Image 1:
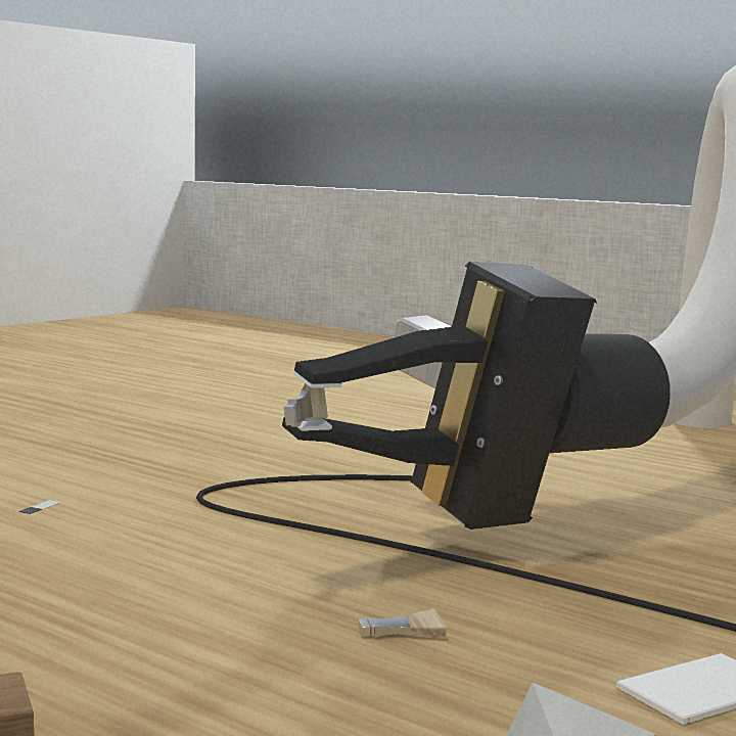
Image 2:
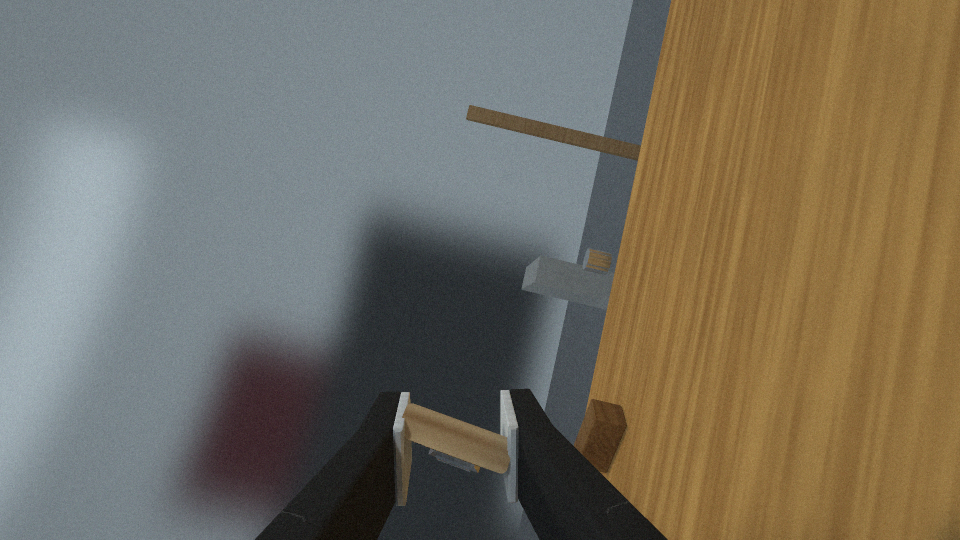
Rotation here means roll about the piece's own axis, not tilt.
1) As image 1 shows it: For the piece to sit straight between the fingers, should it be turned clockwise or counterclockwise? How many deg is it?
Clockwise, 21°
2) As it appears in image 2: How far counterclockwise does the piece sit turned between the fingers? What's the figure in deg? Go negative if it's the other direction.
-21
